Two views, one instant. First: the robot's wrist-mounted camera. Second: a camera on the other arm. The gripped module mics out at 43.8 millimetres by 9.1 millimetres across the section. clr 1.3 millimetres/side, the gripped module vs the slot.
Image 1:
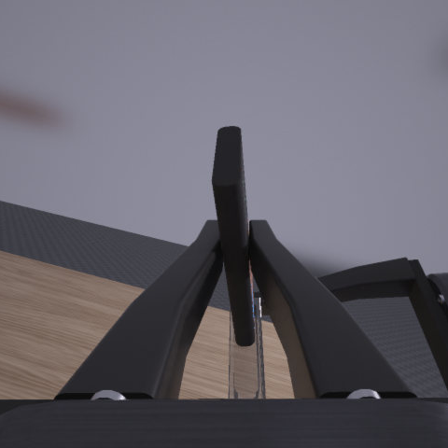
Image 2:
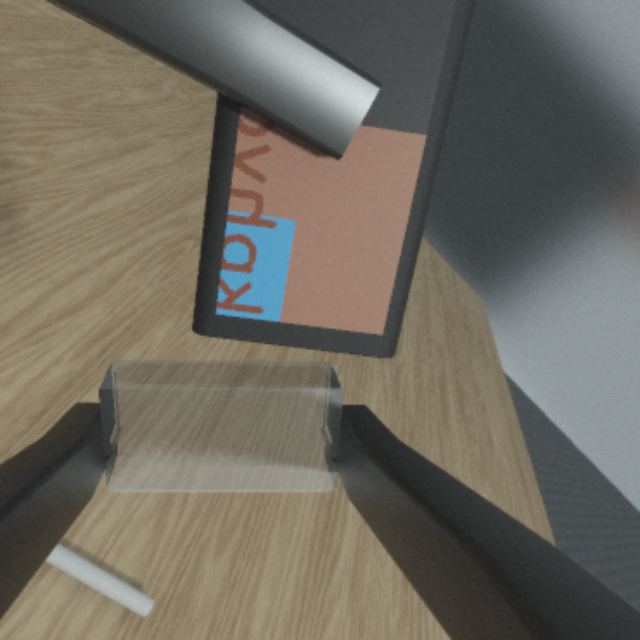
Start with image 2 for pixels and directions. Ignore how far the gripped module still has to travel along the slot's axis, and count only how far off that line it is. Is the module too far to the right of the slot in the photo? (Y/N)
Y
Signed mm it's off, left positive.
-15.2 mm
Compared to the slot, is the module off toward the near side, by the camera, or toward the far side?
Toward the far side, 1.4 mm.
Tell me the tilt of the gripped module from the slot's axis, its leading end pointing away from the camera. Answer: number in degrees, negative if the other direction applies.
-5
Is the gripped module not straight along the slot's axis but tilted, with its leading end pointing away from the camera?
no
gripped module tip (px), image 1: x=244, y=306
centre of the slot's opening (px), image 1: x=246, y=343
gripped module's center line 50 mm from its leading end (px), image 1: x=236, y=229
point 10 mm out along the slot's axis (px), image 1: x=246, y=333
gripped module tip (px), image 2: x=293, y=342
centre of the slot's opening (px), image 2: x=222, y=373
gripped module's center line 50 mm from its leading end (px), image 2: x=337, y=82
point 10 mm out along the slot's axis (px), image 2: x=222, y=329
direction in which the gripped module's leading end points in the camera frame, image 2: [-0.13, 0.93, 0.36]
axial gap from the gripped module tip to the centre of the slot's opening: 7.1 mm
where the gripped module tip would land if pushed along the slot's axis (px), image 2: x=291, y=373
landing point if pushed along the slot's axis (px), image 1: x=244, y=314
